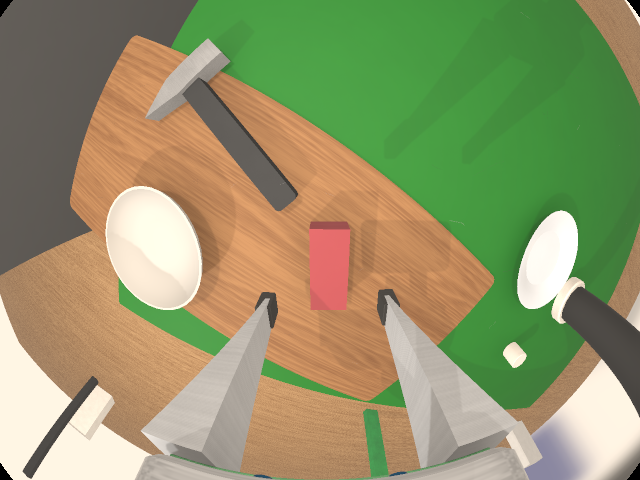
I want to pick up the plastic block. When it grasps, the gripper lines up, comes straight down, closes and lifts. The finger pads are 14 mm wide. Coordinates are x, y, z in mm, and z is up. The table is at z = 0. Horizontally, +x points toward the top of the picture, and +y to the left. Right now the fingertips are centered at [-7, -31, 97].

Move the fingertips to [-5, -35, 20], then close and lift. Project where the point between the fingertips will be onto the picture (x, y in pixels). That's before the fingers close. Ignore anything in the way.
[330, 257]

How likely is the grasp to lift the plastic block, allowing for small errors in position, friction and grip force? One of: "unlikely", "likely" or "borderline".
likely

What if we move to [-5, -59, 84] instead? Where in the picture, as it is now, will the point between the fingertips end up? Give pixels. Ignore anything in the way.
[365, 289]

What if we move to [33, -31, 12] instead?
[326, 217]

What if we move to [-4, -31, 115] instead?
[327, 313]

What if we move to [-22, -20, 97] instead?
[311, 320]
